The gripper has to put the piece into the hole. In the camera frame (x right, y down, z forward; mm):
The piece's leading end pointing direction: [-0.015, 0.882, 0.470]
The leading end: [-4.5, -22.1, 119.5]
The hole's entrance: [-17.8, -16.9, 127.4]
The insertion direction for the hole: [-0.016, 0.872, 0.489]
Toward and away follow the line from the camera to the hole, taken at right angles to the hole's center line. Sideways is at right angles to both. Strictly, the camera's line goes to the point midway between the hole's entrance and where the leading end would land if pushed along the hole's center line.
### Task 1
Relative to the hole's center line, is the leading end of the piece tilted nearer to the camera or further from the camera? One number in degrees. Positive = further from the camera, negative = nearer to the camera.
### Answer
-1

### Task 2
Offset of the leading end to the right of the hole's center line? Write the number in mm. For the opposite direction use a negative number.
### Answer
13

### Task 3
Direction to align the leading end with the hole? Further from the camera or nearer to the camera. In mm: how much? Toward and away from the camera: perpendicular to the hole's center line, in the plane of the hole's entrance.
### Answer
6 mm further
